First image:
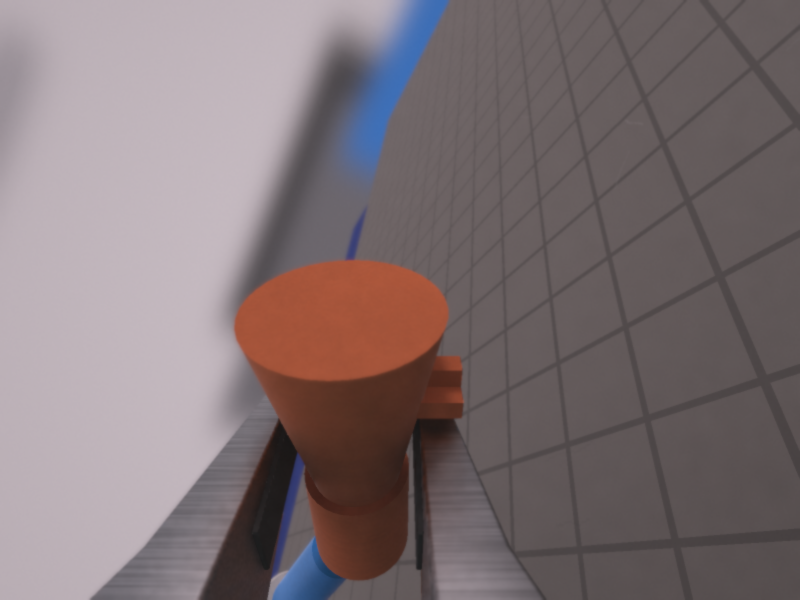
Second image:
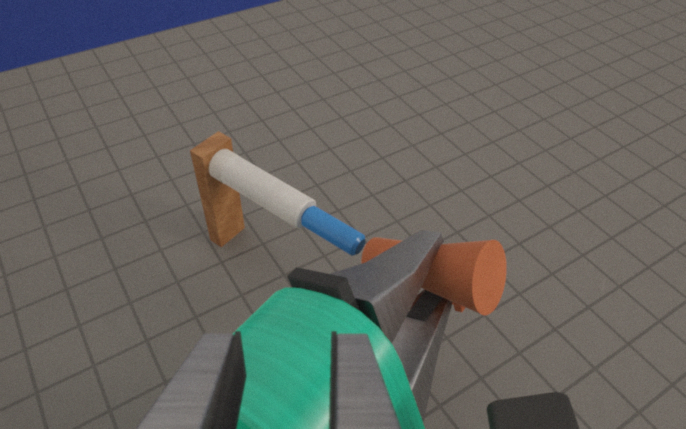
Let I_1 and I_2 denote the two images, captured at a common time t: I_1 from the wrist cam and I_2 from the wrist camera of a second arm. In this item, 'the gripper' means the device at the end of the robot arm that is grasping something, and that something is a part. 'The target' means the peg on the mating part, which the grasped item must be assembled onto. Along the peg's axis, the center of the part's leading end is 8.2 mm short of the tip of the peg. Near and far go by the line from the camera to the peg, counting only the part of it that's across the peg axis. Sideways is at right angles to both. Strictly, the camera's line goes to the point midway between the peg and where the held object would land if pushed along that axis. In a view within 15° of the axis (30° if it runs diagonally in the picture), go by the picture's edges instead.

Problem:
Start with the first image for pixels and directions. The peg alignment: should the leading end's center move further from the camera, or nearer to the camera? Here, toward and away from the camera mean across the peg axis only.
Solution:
nearer
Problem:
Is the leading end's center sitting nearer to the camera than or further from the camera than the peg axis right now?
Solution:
further
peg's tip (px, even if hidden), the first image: (339, 546)
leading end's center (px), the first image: (362, 531)
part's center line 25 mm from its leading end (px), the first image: (356, 459)
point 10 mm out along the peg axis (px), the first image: (356, 526)
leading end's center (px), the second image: (374, 258)
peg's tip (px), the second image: (360, 246)
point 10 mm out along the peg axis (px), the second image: (377, 256)
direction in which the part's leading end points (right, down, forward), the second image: [-0.76, -0.08, 0.65]
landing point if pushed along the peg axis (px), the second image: (360, 249)
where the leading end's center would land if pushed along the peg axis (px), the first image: (348, 548)
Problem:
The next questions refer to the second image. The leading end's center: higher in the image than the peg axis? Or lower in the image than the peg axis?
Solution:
lower
